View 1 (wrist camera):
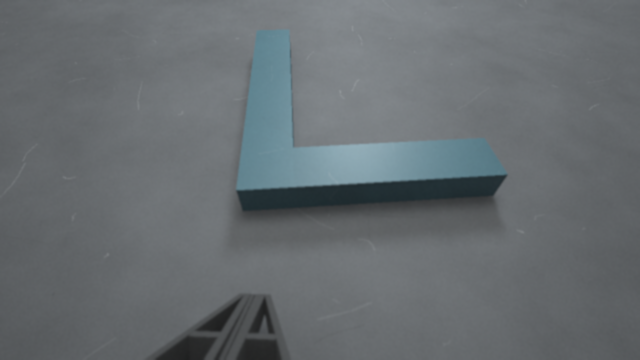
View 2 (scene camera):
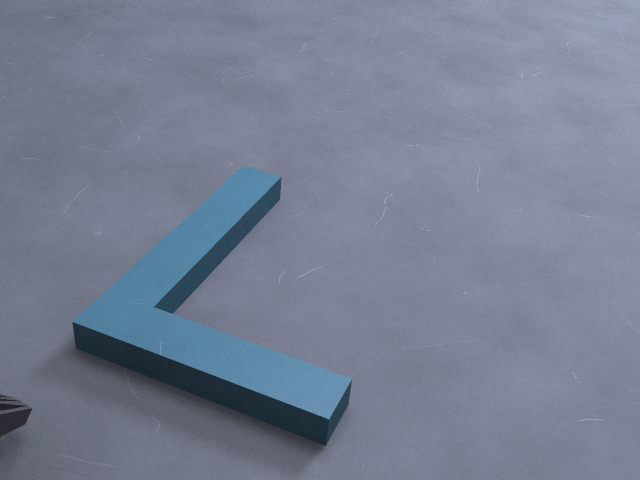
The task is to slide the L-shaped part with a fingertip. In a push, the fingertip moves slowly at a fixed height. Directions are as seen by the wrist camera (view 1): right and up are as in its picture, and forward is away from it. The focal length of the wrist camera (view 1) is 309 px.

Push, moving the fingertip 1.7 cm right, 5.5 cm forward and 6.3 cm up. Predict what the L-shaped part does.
It slides along with almost no turn.

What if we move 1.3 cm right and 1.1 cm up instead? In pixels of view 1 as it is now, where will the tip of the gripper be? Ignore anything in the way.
[295, 268]

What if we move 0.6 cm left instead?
[236, 303]
